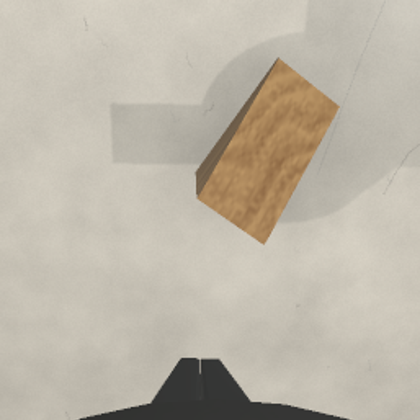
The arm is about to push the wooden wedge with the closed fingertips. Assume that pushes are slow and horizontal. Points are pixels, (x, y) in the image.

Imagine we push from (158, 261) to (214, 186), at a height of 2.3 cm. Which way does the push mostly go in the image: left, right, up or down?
up

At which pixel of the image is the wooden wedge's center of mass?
(256, 163)

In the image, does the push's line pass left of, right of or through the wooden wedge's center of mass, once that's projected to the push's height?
Left of it

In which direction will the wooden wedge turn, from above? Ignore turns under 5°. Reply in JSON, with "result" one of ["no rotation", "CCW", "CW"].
{"result": "CW"}
